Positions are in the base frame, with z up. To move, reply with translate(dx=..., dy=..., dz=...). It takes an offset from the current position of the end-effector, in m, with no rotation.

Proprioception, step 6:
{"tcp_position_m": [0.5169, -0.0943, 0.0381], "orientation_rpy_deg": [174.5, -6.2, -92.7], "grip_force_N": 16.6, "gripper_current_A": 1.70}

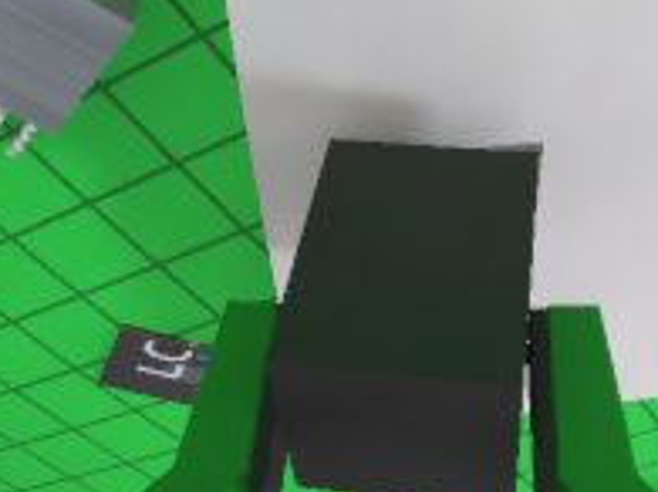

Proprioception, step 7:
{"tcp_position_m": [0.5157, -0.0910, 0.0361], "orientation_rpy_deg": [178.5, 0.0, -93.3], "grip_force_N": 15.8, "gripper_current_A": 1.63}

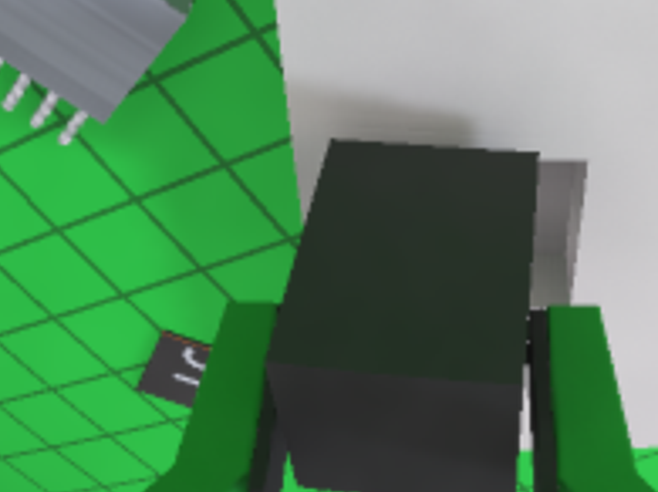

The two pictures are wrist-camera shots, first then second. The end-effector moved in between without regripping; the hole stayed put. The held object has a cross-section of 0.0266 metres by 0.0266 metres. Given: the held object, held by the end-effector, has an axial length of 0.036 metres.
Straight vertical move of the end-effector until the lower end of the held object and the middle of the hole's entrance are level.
translate(dx=0.0000, dy=0.0000, dz=-0.0030)
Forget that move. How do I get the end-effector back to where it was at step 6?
translate(dx=0.0012, dy=-0.0033, dz=0.0020)
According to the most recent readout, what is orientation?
[178.5, 0.0, -93.3]
